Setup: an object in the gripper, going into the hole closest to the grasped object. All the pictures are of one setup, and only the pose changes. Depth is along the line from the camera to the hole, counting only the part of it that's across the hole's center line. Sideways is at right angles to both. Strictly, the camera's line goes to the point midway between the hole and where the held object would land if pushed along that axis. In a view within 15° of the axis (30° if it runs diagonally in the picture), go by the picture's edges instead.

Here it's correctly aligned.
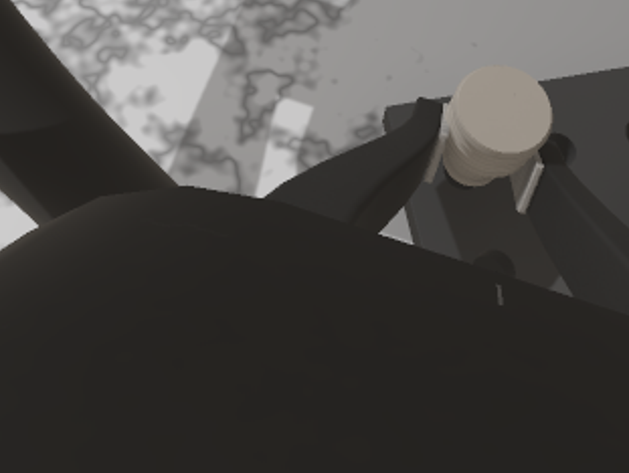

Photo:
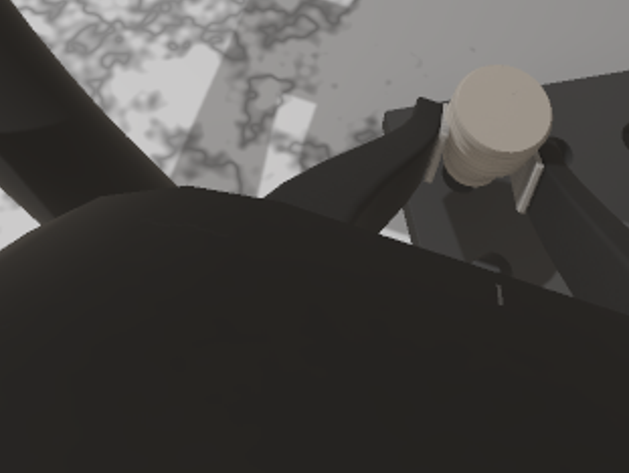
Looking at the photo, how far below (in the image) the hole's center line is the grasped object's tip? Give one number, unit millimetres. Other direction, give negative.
0.0

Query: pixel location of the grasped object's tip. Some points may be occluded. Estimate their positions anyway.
[465, 170]

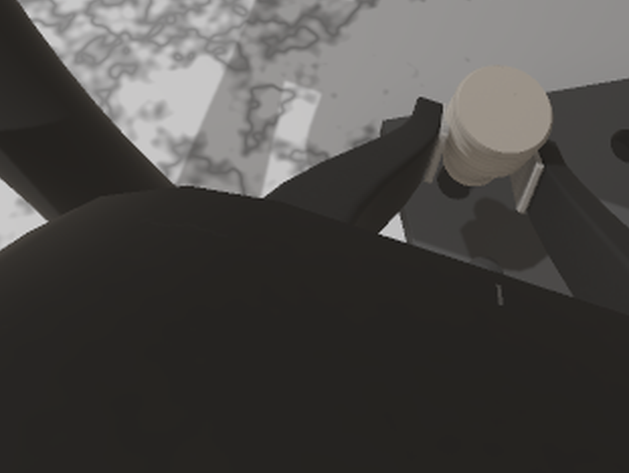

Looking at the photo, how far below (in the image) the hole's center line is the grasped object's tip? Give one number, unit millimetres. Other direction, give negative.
0.4

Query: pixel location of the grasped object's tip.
[464, 169]

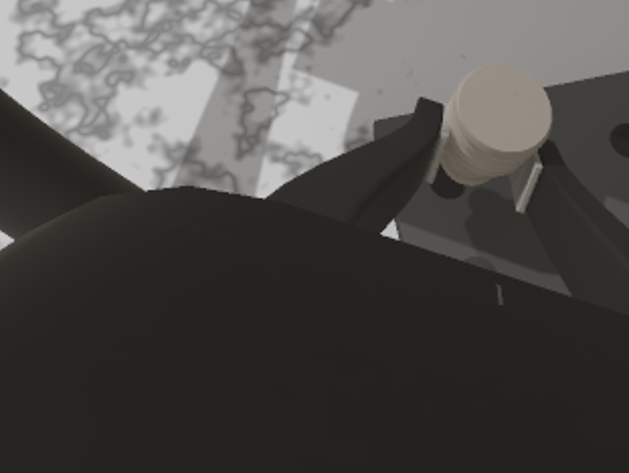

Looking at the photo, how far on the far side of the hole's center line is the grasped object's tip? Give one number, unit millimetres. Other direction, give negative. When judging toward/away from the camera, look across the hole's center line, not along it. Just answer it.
1.2

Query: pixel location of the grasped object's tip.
[460, 168]

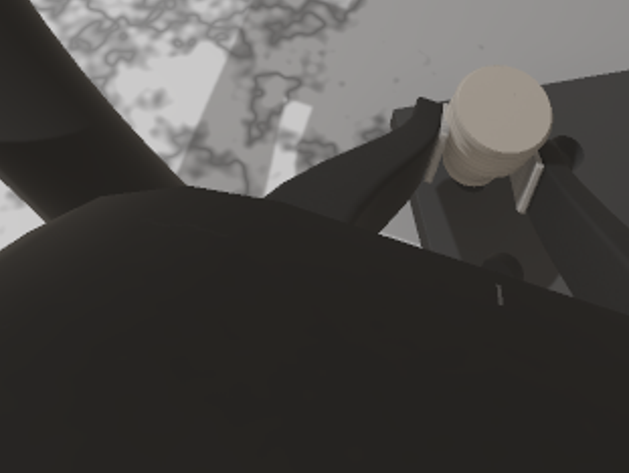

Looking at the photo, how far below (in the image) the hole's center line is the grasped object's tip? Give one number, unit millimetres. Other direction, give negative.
-0.6

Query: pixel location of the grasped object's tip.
[464, 169]

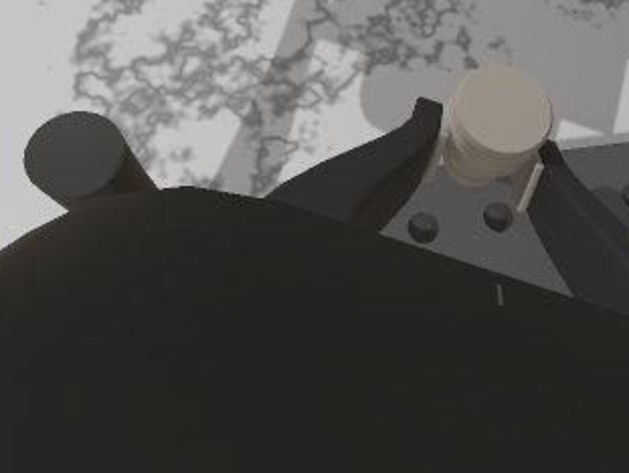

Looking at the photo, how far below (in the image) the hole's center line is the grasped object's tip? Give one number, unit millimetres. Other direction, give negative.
-1.4

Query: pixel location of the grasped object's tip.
[464, 169]

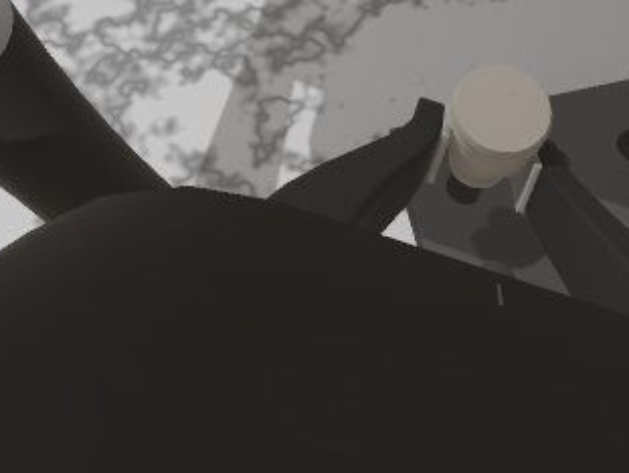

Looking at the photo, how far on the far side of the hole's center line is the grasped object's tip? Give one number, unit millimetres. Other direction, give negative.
-0.5

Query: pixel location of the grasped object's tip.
[472, 172]

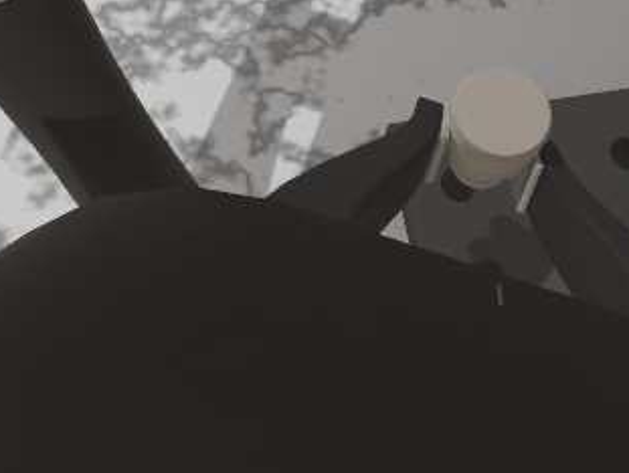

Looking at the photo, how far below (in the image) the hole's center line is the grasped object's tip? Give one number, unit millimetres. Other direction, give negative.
1.6

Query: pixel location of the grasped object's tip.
[474, 171]
